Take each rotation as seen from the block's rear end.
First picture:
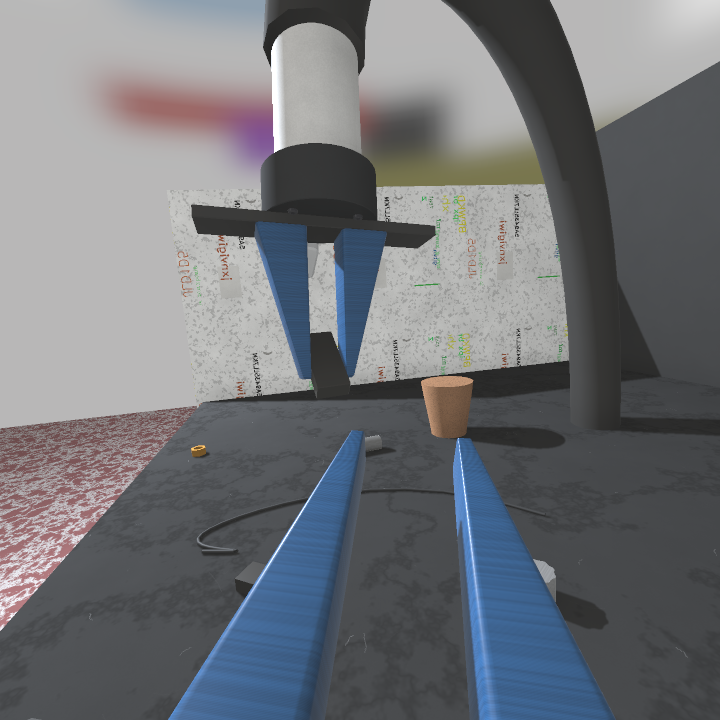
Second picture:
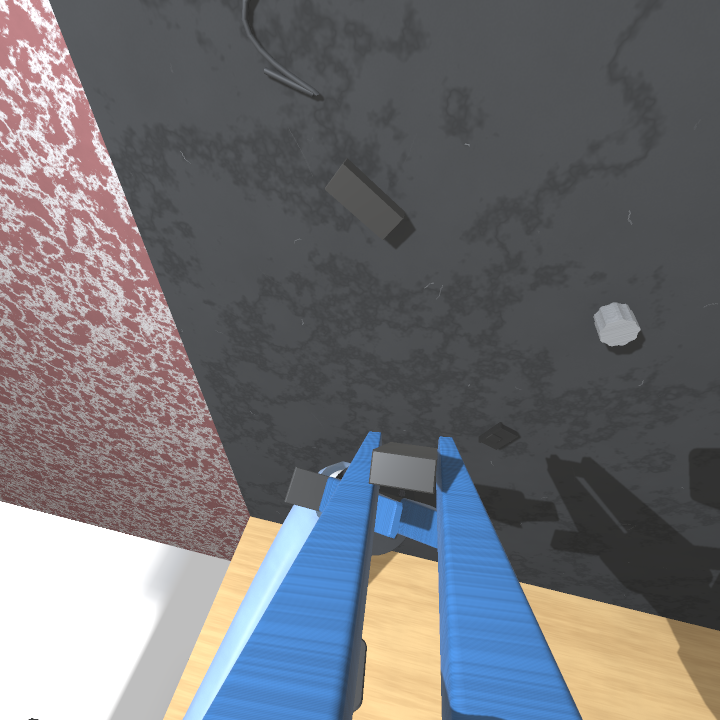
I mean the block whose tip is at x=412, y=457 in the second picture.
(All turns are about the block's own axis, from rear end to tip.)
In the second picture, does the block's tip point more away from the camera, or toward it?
away
